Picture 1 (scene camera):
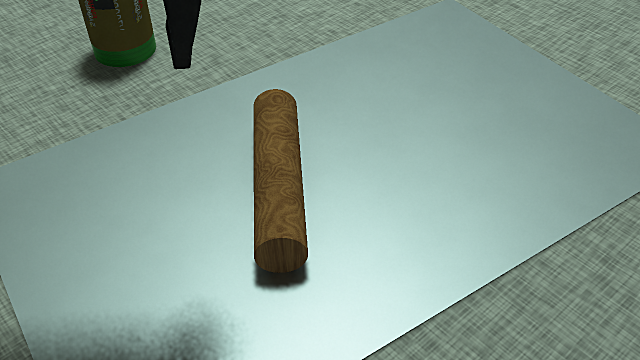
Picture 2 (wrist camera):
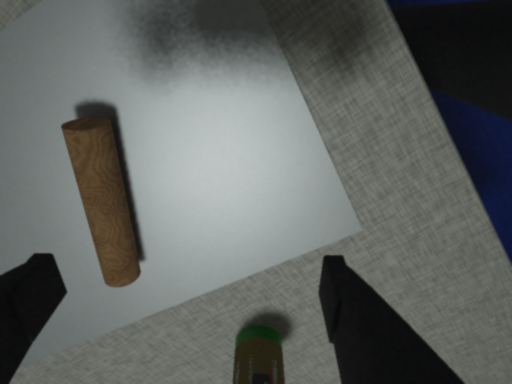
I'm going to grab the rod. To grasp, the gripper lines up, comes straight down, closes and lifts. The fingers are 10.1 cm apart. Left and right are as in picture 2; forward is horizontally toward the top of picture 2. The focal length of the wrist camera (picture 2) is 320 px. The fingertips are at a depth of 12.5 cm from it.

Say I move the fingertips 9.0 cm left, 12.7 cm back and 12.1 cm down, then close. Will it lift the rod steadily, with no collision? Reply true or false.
false

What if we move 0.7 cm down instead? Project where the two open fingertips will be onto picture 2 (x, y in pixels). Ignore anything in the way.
(70, 261) and (317, 263)

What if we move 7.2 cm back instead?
(103, 383) and (306, 383)
